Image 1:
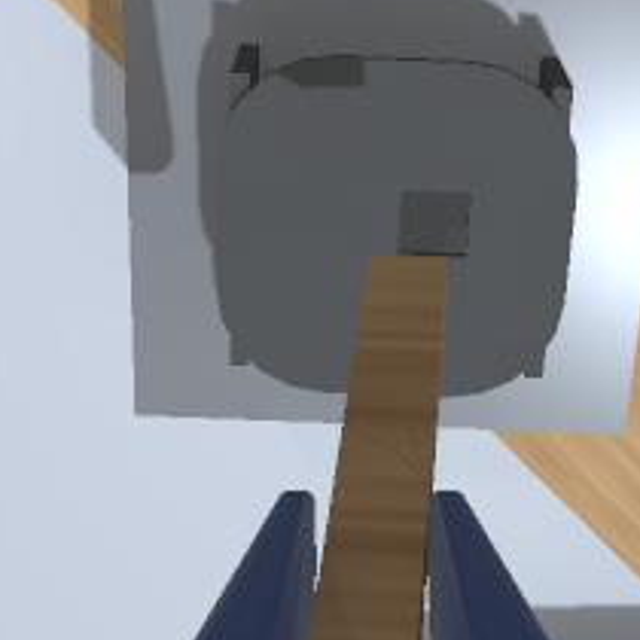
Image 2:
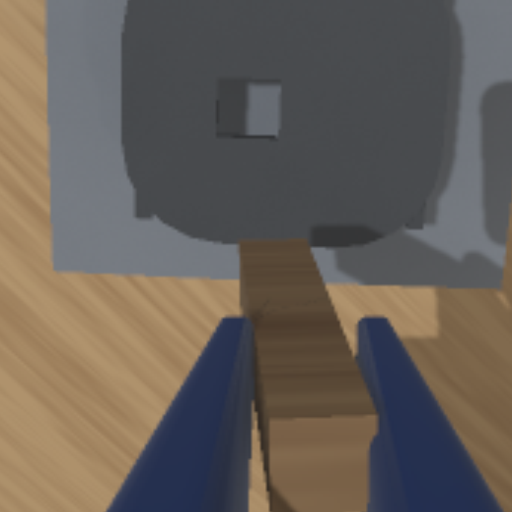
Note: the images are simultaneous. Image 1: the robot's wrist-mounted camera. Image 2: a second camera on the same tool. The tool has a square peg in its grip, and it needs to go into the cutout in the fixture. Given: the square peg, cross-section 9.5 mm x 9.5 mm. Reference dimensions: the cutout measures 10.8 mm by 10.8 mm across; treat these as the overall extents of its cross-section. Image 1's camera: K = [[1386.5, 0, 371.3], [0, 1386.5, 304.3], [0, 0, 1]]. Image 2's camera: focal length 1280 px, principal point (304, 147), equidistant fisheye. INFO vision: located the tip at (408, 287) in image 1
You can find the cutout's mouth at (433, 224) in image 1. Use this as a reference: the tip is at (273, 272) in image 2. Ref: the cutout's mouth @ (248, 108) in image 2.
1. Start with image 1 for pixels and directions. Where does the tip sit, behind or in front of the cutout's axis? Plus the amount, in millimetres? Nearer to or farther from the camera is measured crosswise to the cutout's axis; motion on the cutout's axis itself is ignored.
10 mm in front
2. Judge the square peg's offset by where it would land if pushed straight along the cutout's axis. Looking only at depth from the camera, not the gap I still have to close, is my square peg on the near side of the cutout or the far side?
It's on the near side.
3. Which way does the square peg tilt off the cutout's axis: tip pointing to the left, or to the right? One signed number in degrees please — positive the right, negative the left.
6
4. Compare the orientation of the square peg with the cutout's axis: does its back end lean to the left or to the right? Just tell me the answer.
left
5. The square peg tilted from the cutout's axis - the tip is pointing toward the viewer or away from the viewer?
toward
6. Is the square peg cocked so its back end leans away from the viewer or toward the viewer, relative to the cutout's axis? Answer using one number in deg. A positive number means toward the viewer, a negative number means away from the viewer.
-11
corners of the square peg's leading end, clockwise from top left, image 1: (369, 253), (447, 257), (445, 319), (370, 316)
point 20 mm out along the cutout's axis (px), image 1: (439, 275)
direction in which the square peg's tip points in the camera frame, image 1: [0.09, -0.59, 0.80]
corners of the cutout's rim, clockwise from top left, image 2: (217, 77), (280, 79), (278, 139), (215, 136)
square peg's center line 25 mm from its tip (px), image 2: (285, 322)
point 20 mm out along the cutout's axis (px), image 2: (243, 149)
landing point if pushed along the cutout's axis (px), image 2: (278, 159)
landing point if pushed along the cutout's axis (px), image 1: (401, 167)
